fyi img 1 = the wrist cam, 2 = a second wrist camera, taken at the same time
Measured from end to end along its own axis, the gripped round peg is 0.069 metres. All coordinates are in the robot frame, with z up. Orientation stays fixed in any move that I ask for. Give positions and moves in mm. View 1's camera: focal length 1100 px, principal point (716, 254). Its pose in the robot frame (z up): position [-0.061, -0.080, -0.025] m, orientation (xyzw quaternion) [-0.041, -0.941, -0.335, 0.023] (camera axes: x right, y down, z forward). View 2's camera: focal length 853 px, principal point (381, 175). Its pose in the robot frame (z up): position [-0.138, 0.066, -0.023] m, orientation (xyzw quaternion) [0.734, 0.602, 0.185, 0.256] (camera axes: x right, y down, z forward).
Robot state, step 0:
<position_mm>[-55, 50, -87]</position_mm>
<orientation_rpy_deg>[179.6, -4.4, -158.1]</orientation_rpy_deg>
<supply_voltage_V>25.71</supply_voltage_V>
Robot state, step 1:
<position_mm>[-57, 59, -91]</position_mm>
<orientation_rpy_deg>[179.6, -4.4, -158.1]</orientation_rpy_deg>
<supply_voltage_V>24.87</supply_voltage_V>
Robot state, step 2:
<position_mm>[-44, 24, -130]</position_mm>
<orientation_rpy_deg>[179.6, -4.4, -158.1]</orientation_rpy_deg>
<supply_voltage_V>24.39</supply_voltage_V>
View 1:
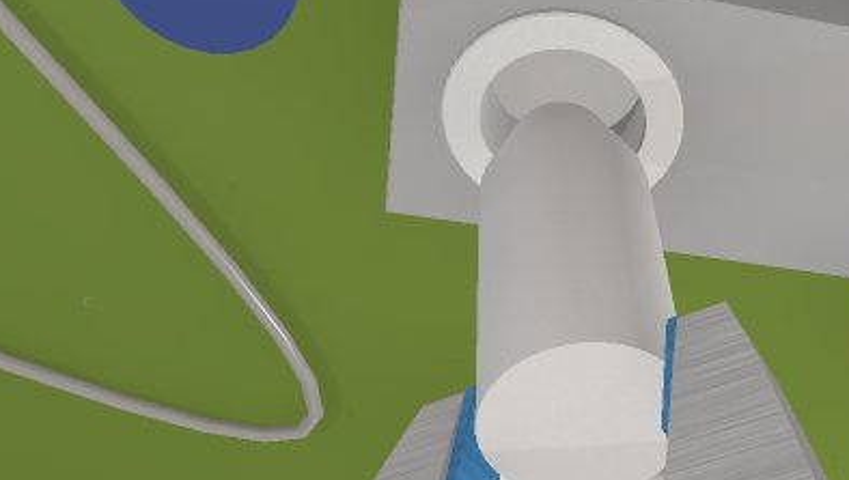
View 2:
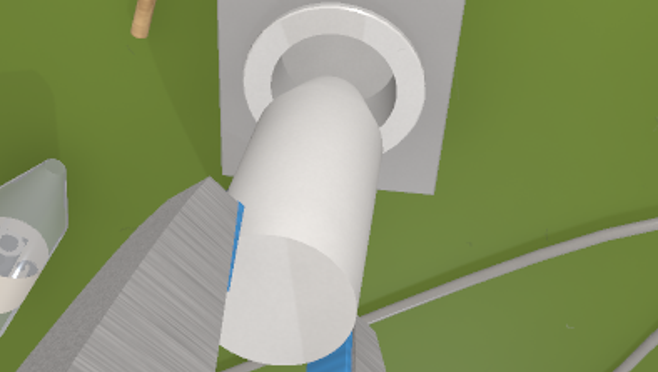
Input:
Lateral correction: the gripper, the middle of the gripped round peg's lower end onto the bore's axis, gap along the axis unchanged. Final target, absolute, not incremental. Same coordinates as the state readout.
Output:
[-44, 24, -130]
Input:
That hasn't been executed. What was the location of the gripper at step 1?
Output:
[-57, 59, -91]
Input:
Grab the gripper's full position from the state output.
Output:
[-44, 24, -130]
